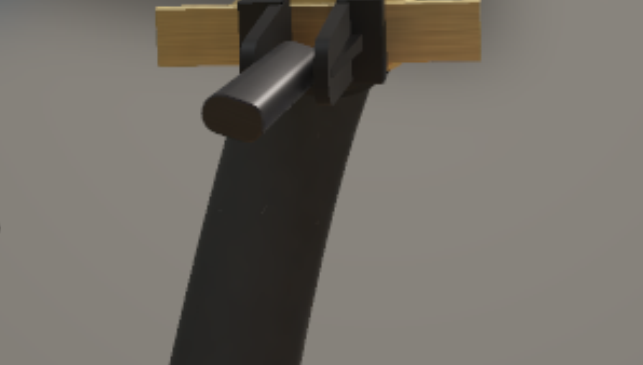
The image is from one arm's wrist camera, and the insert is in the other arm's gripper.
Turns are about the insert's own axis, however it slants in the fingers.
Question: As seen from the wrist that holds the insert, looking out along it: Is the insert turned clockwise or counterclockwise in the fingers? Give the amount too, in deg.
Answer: 19 deg counterclockwise
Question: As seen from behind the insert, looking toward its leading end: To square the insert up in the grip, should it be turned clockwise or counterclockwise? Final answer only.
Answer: clockwise
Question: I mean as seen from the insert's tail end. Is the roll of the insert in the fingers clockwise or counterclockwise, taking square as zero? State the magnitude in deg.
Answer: 19 deg counterclockwise
